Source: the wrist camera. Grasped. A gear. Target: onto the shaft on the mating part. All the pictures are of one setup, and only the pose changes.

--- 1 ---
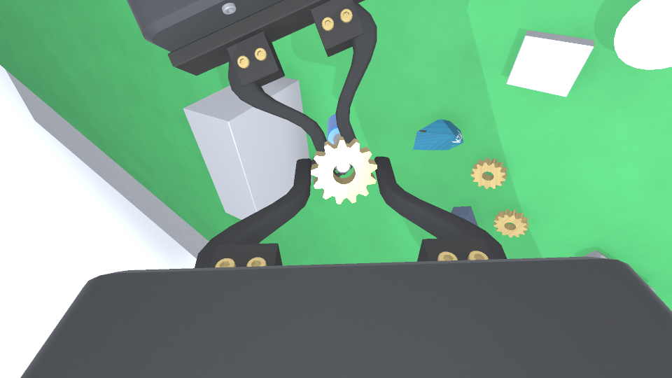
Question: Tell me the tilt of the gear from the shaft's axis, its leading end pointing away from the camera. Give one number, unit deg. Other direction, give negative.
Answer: 0
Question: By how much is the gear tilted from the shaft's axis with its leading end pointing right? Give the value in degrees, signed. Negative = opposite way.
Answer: 0
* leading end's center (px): (343, 167)
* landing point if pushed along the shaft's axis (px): (343, 167)

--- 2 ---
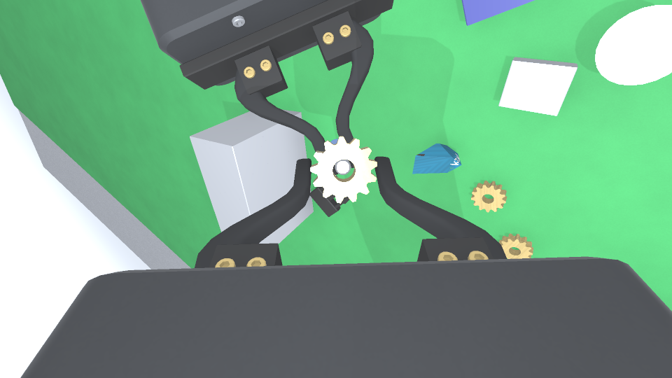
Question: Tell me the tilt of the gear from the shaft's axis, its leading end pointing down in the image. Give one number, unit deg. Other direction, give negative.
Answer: 0
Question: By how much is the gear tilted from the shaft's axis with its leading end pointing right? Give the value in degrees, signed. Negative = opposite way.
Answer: 0
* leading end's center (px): (343, 168)
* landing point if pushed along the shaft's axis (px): (343, 167)

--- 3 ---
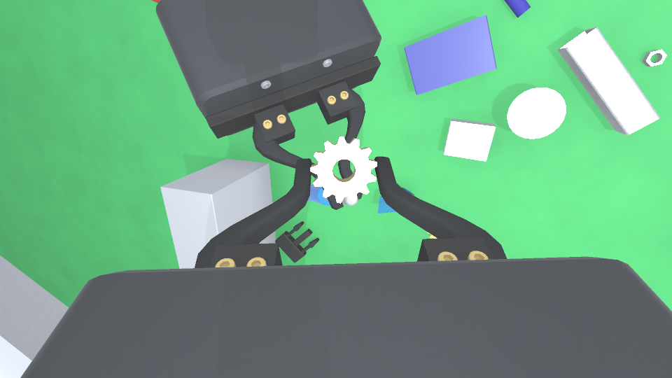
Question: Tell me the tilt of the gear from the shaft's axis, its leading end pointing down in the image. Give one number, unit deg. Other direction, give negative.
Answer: -10
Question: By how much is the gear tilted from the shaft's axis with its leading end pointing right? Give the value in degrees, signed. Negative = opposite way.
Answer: 12
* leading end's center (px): (343, 168)
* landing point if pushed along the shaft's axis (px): (328, 171)
